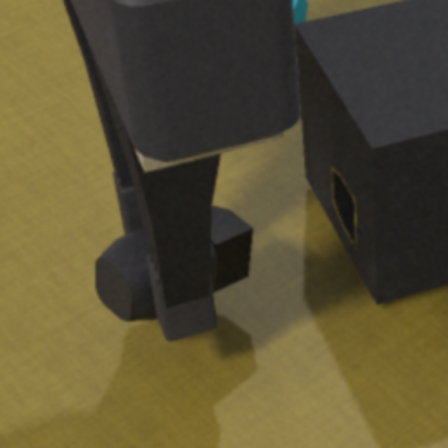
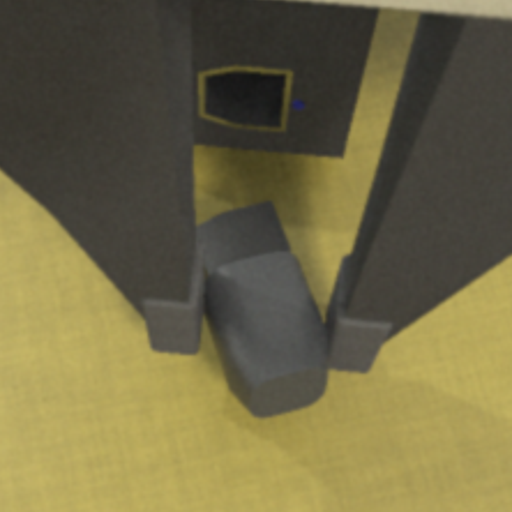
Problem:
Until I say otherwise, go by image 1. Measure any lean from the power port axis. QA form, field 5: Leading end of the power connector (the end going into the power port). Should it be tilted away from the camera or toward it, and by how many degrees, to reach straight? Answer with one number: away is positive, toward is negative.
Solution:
-23°

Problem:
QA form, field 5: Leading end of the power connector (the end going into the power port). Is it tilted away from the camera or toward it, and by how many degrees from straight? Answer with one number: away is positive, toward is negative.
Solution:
23°

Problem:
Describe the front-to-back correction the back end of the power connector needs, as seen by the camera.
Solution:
Leaning away from the camera

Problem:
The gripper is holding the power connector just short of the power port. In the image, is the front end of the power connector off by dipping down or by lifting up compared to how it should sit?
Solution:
up

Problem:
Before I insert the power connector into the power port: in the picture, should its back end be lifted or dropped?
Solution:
Lifted

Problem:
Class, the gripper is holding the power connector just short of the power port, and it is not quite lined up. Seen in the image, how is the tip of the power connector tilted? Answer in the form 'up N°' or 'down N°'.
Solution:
up 7°
